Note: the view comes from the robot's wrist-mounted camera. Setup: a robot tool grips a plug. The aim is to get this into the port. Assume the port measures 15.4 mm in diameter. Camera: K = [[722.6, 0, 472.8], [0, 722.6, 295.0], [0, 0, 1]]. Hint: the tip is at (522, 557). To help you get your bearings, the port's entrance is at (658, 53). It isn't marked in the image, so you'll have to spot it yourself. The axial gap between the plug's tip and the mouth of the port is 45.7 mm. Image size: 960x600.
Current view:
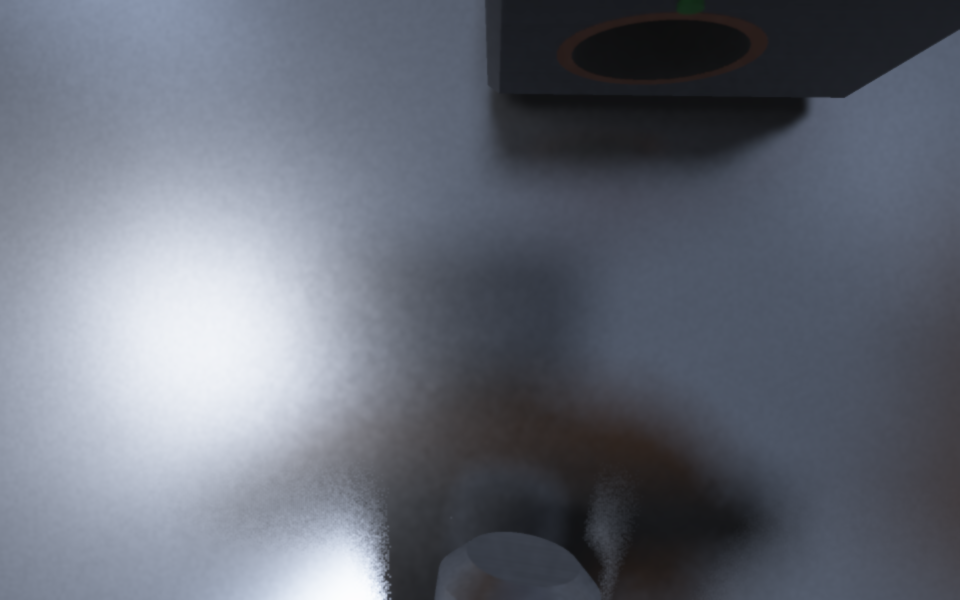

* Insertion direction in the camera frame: [0.02, -1.00, 0.01]
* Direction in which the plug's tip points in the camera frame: [0.14, -0.99, -0.10]
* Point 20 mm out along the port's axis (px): (654, 277)
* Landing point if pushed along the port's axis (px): (532, 59)

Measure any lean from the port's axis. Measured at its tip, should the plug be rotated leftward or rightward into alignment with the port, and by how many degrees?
Leftward, 8°

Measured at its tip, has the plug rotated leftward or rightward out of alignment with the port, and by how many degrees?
Rightward, 8°

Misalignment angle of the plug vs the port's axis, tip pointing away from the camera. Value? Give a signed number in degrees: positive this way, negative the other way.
-5

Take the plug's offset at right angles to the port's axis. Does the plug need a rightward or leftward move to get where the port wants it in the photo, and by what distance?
Rightward, 11.2 mm

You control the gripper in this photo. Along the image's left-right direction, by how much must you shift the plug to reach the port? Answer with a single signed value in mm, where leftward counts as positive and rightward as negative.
-11.2 mm

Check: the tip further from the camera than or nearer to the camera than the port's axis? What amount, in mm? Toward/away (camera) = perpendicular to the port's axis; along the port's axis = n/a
Further, 0.6 mm

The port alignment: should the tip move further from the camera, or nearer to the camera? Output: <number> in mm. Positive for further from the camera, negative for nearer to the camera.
-0.6
